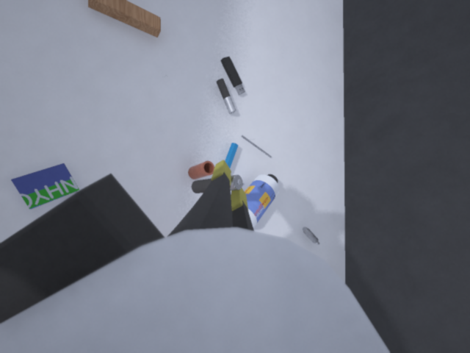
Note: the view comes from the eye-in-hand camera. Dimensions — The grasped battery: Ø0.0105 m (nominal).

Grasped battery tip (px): (196, 187)
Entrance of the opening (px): (208, 168)
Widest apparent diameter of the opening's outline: 11 px
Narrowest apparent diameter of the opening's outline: 9 px
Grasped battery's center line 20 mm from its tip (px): (213, 185)
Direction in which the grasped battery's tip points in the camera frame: [-0.76, 0.10, 0.64]
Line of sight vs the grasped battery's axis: 40 degrees
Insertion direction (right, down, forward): [-0.61, 0.13, 0.78]
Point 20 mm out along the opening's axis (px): (219, 164)
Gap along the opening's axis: 28 mm
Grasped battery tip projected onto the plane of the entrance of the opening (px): (182, 190)
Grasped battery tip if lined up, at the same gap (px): (224, 162)
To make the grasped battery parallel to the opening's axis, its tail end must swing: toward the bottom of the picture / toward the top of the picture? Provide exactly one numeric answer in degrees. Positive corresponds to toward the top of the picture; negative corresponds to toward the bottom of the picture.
5
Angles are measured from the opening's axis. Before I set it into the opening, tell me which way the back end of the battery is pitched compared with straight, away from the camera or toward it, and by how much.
Away from the camera by 11°
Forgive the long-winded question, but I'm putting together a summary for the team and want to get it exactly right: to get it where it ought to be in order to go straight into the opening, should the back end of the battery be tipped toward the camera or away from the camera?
Toward
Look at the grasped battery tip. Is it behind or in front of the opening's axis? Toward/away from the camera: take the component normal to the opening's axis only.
In front
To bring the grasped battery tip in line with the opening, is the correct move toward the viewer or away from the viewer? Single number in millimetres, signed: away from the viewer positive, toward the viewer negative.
35
